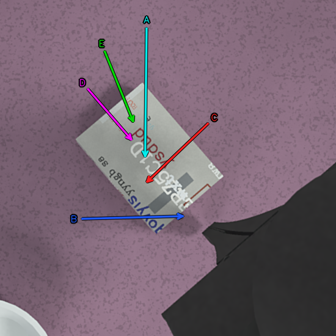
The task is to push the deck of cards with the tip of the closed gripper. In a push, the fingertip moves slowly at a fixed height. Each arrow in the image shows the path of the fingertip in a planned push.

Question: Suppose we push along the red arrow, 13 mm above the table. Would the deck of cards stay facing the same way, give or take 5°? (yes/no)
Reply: no
